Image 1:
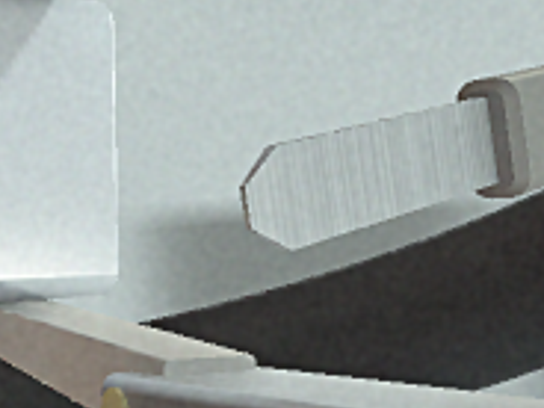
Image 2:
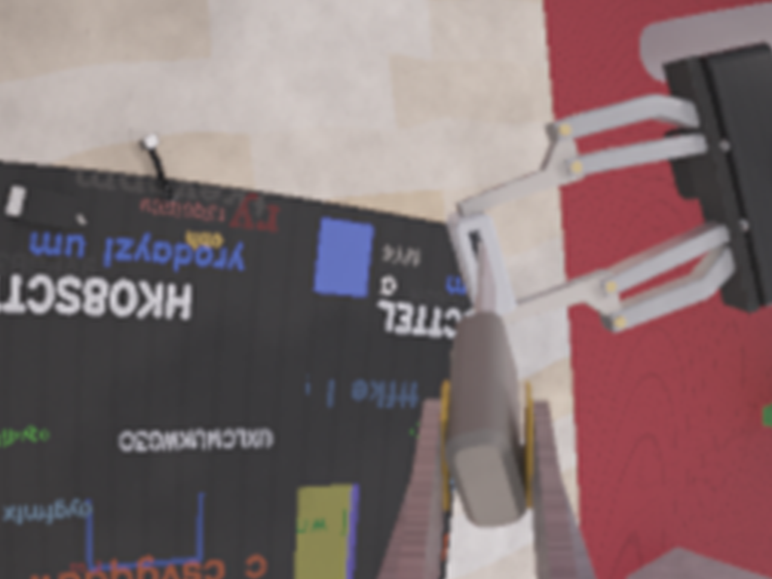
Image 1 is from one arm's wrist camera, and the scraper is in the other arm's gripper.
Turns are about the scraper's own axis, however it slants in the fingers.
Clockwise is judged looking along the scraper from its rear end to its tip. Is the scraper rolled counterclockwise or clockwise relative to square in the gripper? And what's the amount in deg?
14° counterclockwise

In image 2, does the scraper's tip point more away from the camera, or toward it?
away

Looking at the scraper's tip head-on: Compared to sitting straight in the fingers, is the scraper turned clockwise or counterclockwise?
clockwise

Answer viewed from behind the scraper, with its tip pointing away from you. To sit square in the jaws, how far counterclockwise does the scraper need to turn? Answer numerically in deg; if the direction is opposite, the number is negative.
-14
